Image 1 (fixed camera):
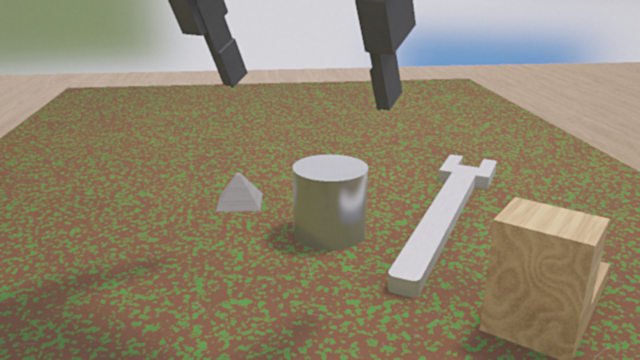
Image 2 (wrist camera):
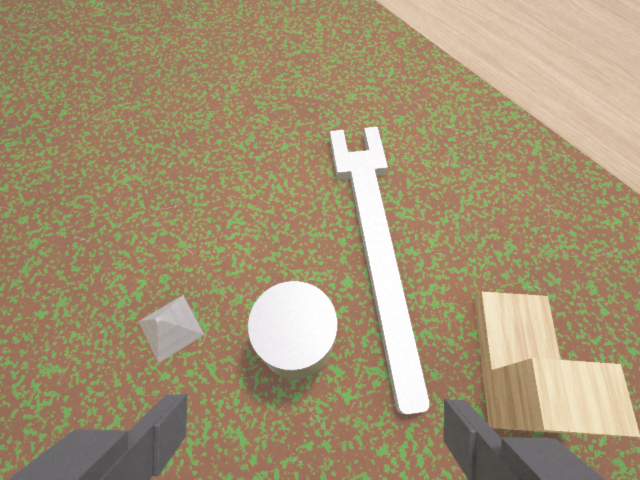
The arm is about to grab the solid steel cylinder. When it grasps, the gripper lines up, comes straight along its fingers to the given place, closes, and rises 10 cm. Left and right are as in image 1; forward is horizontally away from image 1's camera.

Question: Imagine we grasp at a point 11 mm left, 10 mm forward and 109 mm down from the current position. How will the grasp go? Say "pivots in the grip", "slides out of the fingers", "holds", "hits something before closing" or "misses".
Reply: misses
